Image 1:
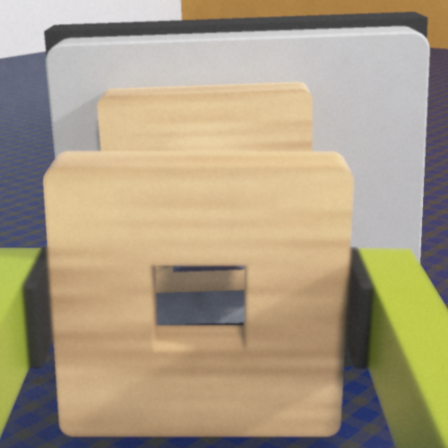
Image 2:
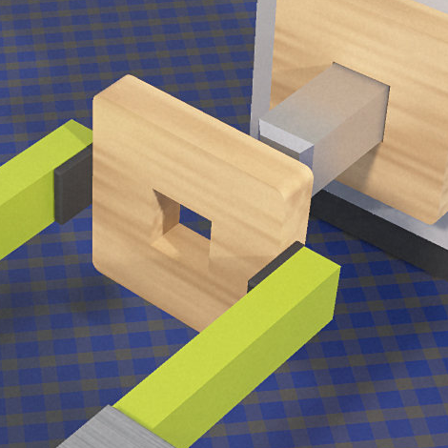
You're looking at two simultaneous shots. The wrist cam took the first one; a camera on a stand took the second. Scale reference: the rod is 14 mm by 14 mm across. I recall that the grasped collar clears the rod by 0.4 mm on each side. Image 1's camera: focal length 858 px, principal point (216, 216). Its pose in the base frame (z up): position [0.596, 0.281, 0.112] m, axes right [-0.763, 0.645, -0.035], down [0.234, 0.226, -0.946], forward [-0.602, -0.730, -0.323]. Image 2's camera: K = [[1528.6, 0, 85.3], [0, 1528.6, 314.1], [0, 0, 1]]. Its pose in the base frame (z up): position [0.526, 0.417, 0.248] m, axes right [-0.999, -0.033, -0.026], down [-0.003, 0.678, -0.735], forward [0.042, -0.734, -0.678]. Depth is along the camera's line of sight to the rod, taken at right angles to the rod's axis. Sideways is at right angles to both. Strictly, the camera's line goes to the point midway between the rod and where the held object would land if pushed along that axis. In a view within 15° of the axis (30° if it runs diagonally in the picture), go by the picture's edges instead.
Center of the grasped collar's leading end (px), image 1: (200, 285)
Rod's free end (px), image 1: (207, 241)
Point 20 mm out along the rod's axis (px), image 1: (206, 282)
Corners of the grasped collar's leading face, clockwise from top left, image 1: (53, 151), (345, 151), (332, 406), (69, 406)
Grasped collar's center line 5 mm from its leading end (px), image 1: (199, 297)
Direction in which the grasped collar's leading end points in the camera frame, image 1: [0.00, -0.32, 0.95]
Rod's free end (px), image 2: (278, 163)
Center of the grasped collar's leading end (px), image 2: (209, 210)
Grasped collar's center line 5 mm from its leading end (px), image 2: (193, 223)
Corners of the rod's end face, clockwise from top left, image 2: (260, 134), (299, 153), (296, 192), (257, 173)
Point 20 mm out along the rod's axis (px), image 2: (218, 209)
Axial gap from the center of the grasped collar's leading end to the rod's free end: 21.6 mm
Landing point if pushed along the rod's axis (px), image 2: (274, 160)
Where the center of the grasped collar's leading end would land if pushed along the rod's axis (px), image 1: (202, 240)

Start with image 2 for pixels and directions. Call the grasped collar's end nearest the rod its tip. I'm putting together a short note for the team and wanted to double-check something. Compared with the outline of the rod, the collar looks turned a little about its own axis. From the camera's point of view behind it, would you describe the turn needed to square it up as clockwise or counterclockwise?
Counterclockwise

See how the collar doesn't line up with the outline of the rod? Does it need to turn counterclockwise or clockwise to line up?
counterclockwise

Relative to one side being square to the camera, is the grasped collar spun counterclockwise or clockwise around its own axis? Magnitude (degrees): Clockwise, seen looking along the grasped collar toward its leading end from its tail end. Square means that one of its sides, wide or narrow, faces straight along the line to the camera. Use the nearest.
Counterclockwise, 35°
